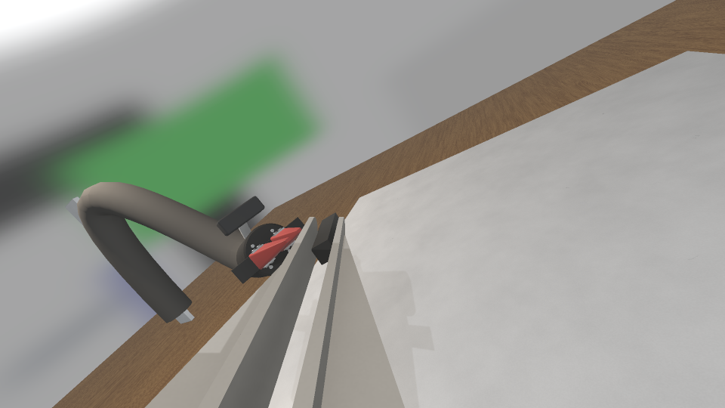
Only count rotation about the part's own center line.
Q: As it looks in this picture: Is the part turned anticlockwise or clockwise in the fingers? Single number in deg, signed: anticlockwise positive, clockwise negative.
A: 31
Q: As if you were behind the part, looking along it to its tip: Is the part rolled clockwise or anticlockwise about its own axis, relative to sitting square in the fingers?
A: Anticlockwise
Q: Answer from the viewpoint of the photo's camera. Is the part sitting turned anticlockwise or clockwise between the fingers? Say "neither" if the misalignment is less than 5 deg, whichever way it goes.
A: Anticlockwise
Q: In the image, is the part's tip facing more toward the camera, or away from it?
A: Away
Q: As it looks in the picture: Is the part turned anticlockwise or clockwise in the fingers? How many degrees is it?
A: Anticlockwise, 31 deg
